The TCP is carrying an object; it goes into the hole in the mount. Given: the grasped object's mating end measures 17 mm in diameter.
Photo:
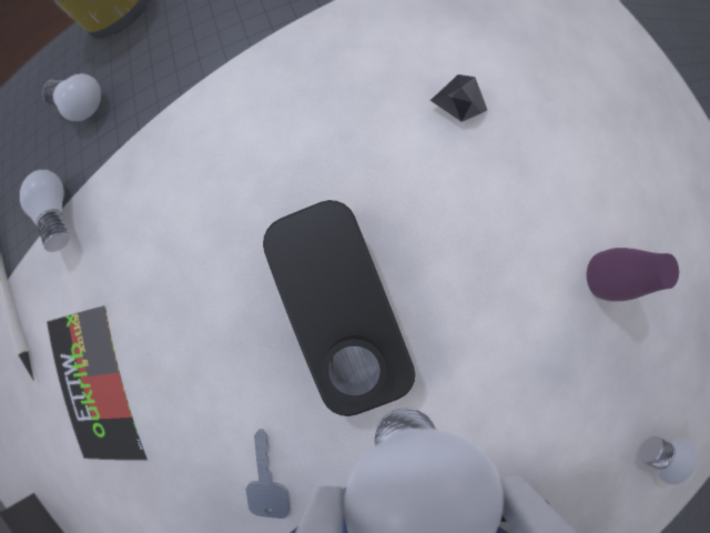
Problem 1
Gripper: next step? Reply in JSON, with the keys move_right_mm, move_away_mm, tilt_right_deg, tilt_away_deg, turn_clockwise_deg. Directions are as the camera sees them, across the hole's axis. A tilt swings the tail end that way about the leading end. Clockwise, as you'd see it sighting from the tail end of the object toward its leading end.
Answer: {"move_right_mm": -12.7, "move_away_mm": -13.6, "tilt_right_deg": 1, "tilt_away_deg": 2, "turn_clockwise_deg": 0}
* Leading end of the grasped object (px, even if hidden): (404, 434)
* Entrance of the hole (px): (354, 371)
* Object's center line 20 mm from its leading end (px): (413, 467)
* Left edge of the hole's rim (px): (329, 374)
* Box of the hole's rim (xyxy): [328, 346, 379, 395]
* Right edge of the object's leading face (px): (432, 430)
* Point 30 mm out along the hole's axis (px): (351, 397)
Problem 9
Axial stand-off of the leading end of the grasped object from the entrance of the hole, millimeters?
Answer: Unclear from nearly end-on: roughly 20 to 33 mm. A look from the side would help.
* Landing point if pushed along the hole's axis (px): (395, 403)
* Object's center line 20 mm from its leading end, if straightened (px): (414, 469)
